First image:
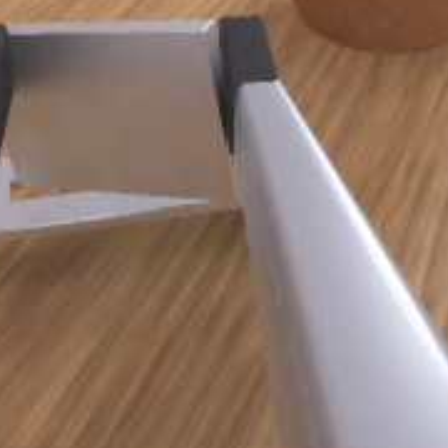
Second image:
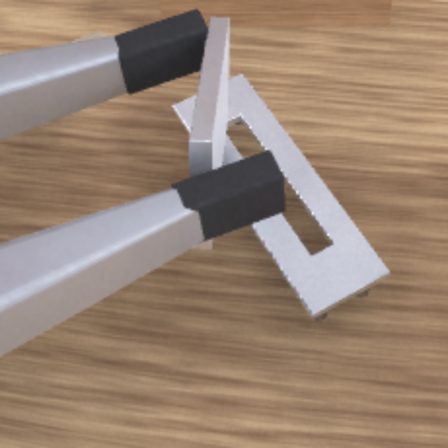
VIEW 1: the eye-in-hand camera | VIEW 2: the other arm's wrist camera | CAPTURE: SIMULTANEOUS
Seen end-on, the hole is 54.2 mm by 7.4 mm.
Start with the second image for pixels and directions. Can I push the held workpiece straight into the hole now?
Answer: Not yet. Tilt the held workpiece's back end 6.6° to the left and 12.0° nearer to the camera, pivoting on its bottom. Twist it 32.4° anticlockwise, as seen from its back end. Shift the held workpiece 18.1 mm to the right and 6.0 mm further from the camera. Then guide it straight in.

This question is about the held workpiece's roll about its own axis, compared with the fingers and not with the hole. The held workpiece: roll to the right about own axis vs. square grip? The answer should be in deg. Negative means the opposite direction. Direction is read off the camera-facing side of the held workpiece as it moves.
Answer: -25.5
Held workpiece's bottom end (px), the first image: (126, 186)
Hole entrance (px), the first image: (124, 175)
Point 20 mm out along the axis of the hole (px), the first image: (121, 108)
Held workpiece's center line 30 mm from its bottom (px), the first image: (94, 59)
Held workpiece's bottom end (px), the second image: (210, 180)
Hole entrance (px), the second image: (274, 181)
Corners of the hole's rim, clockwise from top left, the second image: (220, 124), (241, 114), (333, 243), (311, 255)
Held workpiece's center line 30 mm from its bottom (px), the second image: (210, 95)
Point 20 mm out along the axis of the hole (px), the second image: (271, 141)
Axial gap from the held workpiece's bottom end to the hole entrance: 13.4 mm
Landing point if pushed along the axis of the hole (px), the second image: (215, 205)
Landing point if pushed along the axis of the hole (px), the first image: (128, 233)

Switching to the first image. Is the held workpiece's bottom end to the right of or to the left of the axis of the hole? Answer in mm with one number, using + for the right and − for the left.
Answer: 0.1
